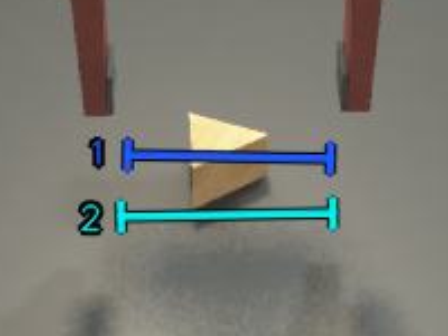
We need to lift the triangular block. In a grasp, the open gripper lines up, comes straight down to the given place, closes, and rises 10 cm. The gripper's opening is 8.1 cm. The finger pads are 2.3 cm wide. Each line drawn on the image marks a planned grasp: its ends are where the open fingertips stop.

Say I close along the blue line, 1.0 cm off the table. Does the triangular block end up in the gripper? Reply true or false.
true
